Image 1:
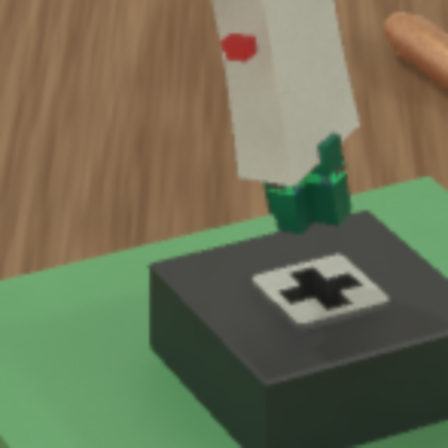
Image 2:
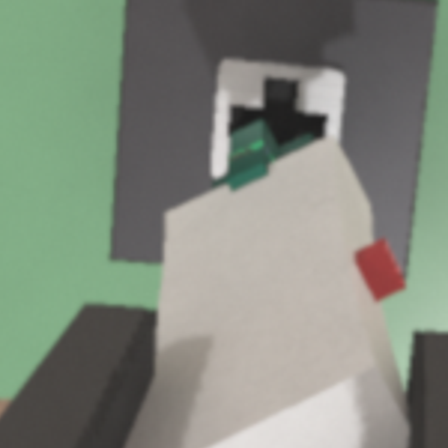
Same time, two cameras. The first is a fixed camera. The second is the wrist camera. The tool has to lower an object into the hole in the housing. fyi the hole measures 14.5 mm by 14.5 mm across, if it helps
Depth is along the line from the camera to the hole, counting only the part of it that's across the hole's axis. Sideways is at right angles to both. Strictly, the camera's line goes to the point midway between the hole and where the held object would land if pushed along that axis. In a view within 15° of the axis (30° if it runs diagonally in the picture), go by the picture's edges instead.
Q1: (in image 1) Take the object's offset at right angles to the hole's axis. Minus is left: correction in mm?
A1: 2.0 mm
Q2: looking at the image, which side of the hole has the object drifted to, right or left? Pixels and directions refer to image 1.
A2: left
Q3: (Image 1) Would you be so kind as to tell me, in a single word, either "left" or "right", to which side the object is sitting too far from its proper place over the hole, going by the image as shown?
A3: left
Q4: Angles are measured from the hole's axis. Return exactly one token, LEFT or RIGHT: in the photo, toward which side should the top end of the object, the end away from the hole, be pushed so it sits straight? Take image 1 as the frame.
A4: RIGHT
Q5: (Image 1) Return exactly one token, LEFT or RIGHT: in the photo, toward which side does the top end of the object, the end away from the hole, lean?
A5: LEFT
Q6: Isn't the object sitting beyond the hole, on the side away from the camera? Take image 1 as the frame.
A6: Yes
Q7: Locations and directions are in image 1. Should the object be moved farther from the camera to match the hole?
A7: No
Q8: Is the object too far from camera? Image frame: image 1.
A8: Yes
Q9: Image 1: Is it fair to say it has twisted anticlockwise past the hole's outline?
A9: Yes
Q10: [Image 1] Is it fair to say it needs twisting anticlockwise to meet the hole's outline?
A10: No
